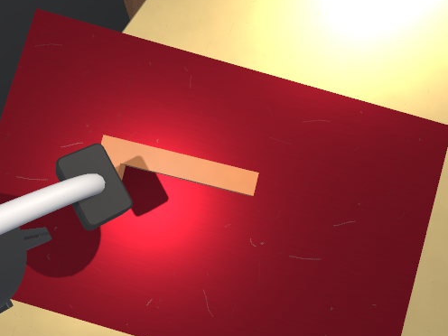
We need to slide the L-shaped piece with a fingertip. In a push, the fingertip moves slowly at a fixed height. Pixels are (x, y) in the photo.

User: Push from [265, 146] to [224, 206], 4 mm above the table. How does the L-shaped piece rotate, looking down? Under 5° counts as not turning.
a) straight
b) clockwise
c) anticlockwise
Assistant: b
